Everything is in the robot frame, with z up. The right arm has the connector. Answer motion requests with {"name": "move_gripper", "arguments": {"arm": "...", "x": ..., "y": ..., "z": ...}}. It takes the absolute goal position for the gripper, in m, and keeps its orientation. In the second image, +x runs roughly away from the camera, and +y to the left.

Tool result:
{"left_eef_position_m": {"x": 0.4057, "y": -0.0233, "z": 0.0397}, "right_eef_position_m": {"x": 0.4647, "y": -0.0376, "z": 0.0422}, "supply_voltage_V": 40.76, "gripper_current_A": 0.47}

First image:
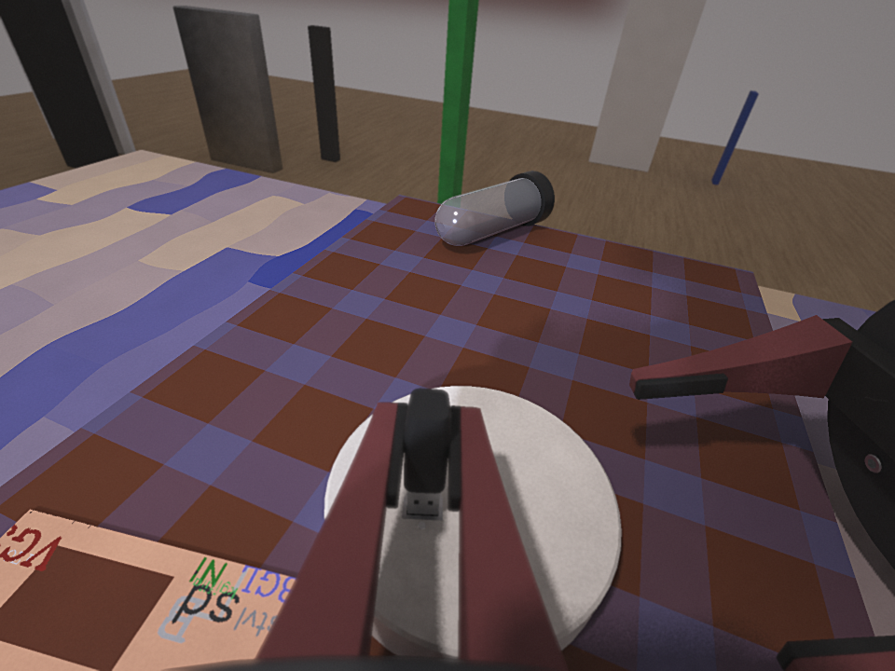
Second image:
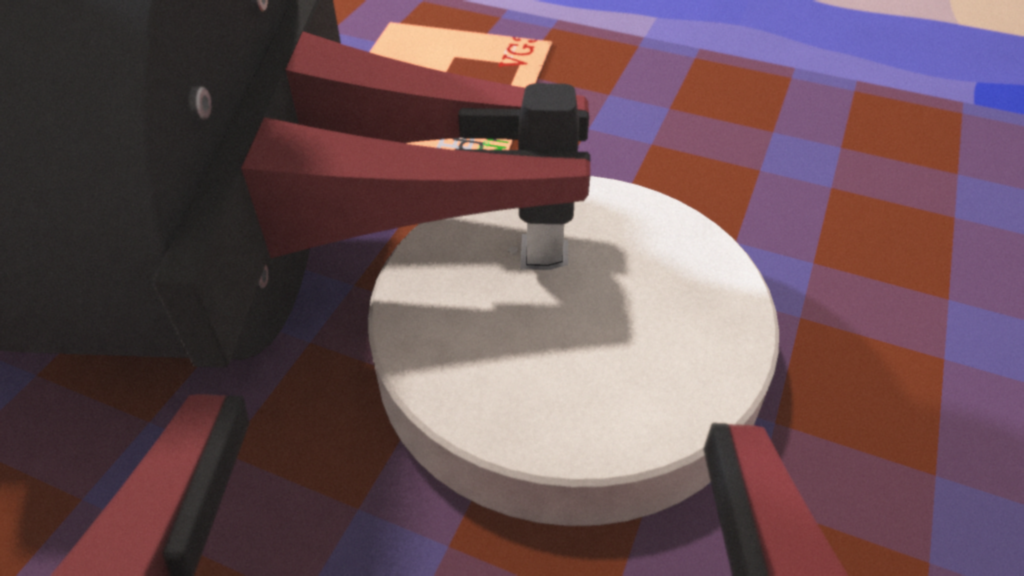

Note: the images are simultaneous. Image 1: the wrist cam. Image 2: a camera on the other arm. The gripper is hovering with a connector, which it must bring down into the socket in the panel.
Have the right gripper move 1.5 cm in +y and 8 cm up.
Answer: {"name": "move_gripper", "arguments": {"arm": "right", "x": 0.4647, "y": -0.0226, "z": 0.1222}}
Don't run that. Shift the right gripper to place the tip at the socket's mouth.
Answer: {"name": "move_gripper", "arguments": {"arm": "right", "x": 0.4647, "y": -0.0375, "z": 0.0420}}
